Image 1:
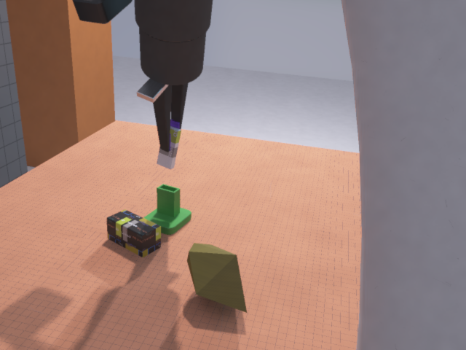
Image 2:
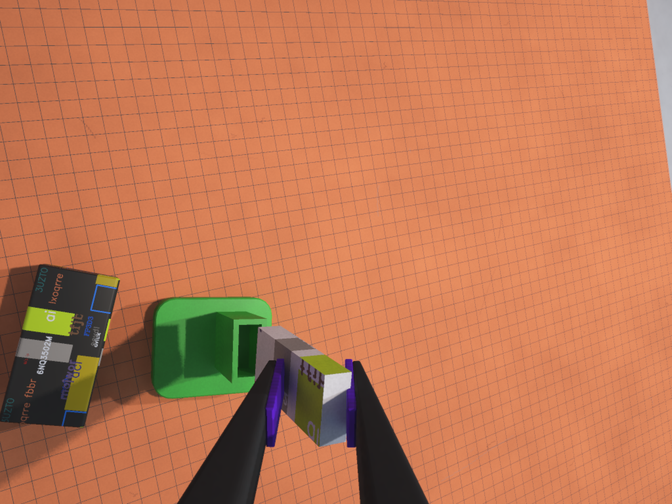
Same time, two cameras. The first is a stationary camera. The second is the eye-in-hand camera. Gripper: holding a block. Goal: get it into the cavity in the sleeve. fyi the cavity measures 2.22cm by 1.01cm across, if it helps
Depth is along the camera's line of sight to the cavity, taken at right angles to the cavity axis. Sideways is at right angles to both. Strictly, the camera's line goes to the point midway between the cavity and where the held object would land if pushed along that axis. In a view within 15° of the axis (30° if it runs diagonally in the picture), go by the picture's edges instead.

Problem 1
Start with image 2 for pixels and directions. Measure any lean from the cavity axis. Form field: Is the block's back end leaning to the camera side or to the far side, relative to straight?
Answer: The back end leans 9° to the far side.
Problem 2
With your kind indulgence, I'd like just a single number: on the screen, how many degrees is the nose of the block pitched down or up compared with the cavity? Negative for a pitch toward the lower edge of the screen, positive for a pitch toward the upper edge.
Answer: +5°
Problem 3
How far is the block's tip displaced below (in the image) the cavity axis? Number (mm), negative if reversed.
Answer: -2
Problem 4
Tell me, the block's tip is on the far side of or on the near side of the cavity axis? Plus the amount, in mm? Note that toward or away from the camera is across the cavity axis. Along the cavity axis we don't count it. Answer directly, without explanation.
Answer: 4 mm to the near side
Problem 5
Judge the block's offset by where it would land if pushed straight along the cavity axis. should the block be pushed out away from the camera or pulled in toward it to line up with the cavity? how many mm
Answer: pushed out away from the camera, 4 mm
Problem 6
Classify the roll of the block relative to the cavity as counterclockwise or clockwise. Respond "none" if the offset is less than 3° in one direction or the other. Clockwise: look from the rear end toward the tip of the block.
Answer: none
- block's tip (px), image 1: [165, 165]
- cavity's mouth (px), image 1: [168, 188]
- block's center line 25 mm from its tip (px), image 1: [168, 147]
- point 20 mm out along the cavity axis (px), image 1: [168, 174]
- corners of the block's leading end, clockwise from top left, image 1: [156, 163], [160, 162], [174, 167], [170, 169]
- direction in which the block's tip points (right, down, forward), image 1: [-0.23, 0.90, 0.37]
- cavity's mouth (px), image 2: [249, 350]
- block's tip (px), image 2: [267, 353]
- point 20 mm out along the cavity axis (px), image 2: [263, 358]
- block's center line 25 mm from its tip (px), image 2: [296, 377]
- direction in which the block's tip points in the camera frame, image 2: [-0.49, -0.13, 0.86]
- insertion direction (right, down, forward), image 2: [-0.42, 0.02, 0.91]
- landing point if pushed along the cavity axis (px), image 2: [245, 341]
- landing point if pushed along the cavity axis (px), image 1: [165, 188]
